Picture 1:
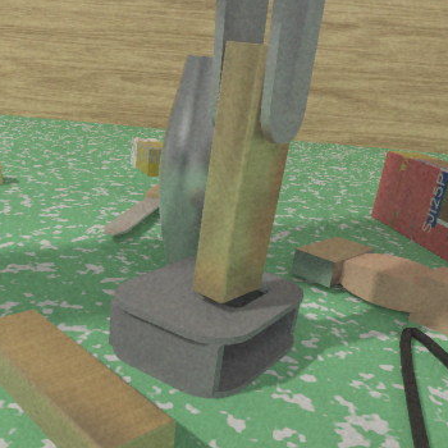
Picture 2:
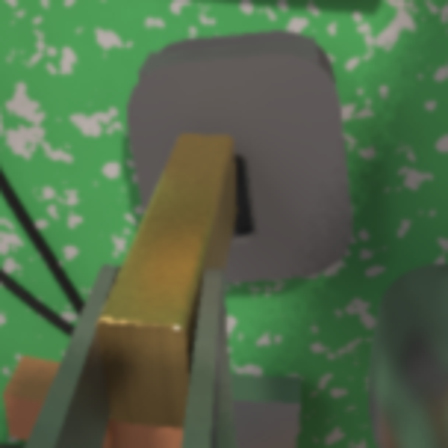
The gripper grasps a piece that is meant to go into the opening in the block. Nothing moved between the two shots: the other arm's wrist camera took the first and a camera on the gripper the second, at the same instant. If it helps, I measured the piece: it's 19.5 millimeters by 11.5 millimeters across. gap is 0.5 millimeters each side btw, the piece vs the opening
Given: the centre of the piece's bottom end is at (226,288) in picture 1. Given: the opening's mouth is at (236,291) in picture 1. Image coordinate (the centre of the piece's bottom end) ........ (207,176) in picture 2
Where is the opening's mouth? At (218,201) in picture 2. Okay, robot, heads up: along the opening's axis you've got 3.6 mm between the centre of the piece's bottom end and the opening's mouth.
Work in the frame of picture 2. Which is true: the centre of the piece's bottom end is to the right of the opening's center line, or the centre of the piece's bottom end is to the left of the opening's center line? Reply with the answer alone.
left

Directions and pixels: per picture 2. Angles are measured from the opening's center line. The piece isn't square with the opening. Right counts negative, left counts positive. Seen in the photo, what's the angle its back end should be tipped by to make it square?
-2°

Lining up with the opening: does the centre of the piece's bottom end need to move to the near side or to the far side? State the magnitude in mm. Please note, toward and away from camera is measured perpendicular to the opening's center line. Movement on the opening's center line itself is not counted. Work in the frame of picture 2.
far side, 7 mm

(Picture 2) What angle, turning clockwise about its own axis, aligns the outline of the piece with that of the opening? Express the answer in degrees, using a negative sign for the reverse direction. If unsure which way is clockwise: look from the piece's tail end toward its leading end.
-6

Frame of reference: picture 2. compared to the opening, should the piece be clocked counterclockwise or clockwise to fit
counterclockwise
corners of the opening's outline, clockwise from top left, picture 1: (200,294), (236,276), (270,288), (236,307)
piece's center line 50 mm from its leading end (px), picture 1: (258,103)
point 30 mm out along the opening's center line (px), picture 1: (251,192)
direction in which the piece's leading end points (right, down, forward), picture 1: [-0.10, 0.89, 0.45]
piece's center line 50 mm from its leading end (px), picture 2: (163,322)
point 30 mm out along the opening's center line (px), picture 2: (204,278)
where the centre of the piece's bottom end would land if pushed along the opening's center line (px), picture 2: (209,169)
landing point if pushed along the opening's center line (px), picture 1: (225,299)

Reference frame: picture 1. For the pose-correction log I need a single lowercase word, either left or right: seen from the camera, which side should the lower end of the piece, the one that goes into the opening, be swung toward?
right

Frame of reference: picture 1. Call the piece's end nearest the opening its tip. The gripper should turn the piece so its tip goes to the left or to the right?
So the tip goes to the right.
